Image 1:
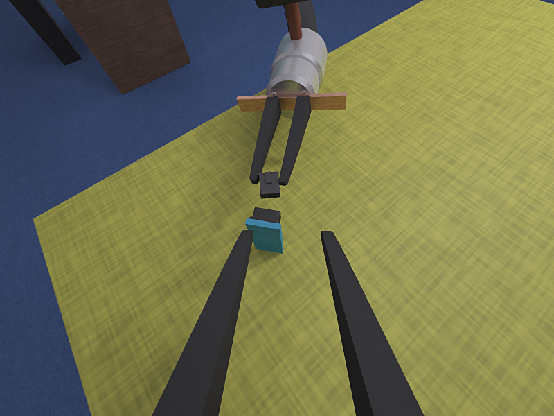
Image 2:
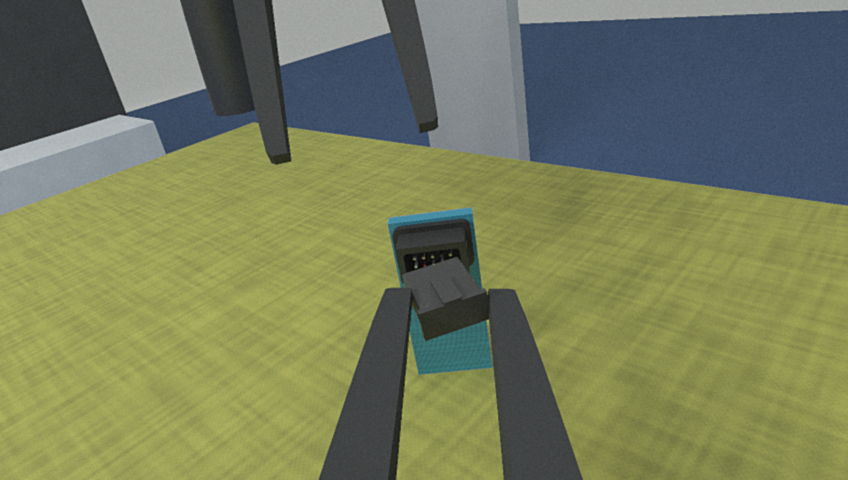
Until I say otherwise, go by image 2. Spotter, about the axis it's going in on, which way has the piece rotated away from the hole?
Counterclockwise
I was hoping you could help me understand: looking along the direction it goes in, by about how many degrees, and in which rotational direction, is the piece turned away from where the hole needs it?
3° counterclockwise
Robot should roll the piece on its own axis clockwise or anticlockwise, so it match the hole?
clockwise
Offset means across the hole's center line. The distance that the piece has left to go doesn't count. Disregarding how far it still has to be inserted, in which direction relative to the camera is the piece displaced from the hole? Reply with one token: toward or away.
toward
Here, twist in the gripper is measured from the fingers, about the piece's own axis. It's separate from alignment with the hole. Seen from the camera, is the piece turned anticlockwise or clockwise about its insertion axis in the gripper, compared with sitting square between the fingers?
Anticlockwise
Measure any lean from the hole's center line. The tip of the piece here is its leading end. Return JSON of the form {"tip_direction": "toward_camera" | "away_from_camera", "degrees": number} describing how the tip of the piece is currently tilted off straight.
{"tip_direction": "away_from_camera", "degrees": 4}
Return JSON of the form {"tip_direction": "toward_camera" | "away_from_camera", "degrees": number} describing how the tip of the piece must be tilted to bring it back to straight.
{"tip_direction": "toward_camera", "degrees": 4}
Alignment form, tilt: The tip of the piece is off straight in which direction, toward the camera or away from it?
The tip is off straight by 4° away from the camera.
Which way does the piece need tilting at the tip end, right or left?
Right
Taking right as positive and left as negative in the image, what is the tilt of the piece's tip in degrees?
-17°
